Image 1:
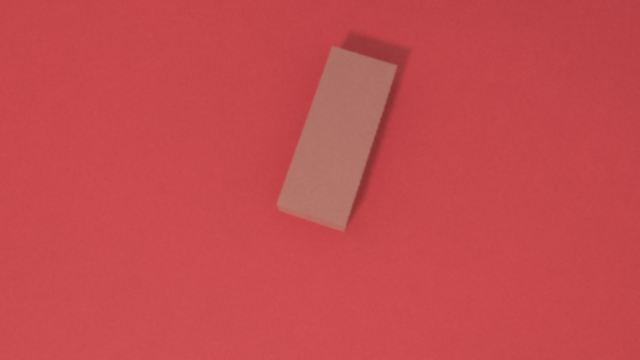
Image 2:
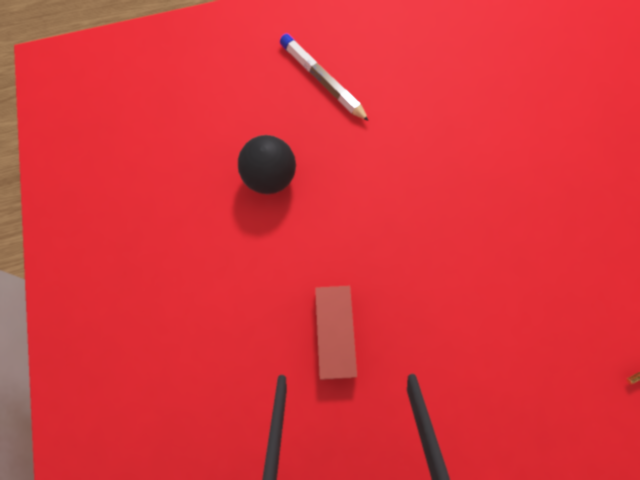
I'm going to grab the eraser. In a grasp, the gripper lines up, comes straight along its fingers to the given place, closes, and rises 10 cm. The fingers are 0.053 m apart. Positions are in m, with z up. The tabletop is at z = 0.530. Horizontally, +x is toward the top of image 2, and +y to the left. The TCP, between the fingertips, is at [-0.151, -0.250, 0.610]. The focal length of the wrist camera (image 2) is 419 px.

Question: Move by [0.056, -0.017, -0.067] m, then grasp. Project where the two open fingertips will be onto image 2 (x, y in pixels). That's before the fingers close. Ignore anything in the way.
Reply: [323, 293] and [406, 292]

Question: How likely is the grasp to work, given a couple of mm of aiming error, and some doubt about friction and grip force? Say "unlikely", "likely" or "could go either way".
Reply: unlikely
